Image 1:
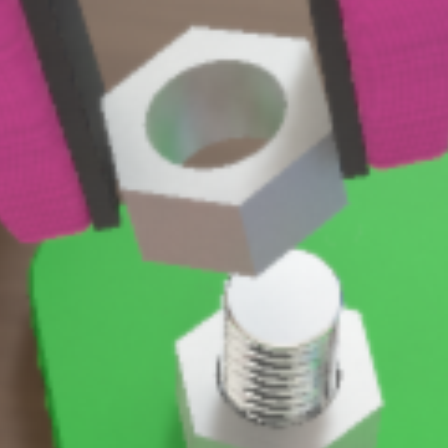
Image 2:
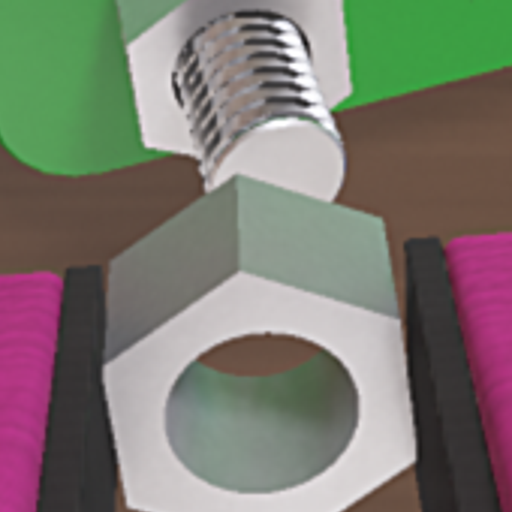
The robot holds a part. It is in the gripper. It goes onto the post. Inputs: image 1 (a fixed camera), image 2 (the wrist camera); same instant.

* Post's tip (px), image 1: (283, 295)
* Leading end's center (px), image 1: (234, 190)
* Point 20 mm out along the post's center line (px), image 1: (293, 169)
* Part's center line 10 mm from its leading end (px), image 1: (215, 115)
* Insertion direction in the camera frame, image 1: [0.05, 0.42, 0.91]
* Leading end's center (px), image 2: (256, 302)
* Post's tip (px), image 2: (278, 180)
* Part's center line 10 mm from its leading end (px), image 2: (262, 412)
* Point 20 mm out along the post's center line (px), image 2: (345, 382)
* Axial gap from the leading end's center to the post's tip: 14.1 mm
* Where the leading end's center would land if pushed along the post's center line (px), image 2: (218, 166)
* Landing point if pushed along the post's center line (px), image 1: (231, 277)
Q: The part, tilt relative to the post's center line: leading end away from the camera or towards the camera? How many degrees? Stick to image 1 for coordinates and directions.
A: 5 degrees towards
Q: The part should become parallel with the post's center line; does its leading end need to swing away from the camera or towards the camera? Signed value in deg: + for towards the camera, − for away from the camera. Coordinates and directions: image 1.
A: -5
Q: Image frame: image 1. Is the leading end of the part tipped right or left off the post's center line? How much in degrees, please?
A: 11 degrees right
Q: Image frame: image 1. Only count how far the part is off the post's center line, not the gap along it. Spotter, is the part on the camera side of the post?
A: No
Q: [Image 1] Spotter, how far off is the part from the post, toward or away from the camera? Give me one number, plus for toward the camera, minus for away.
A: -1.9 mm
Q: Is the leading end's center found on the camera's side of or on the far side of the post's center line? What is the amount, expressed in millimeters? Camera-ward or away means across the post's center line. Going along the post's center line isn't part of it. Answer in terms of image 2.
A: 3.6 mm to the camera's side
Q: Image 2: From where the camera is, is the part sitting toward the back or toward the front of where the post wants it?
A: front
